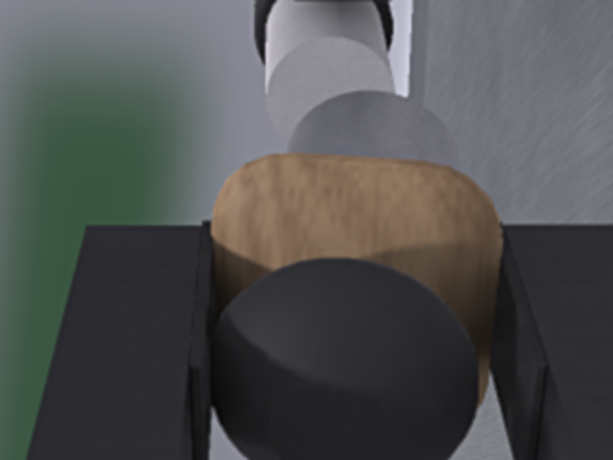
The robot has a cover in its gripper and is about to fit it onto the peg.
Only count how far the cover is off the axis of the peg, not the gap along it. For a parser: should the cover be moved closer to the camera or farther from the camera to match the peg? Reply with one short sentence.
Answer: It should be moved closer to the camera.
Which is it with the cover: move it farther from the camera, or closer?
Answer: Move it closer to the camera, 1.6 mm.
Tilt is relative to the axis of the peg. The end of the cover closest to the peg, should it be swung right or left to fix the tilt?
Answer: It should be swung left.
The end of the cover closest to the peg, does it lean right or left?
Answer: It leans right.
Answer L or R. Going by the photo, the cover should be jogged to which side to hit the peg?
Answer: L
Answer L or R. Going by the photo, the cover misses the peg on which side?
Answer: R
